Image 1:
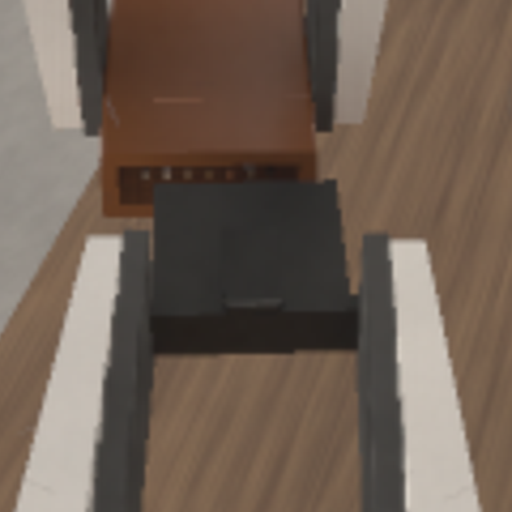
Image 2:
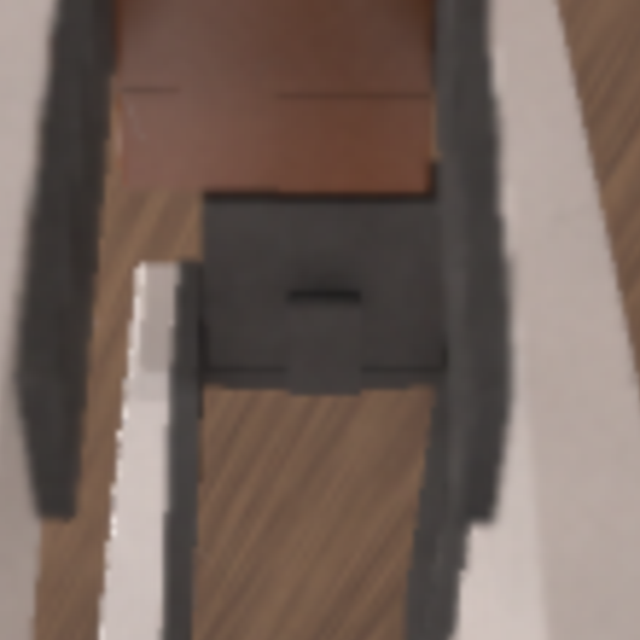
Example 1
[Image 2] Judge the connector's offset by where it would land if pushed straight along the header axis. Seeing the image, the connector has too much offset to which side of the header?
The right
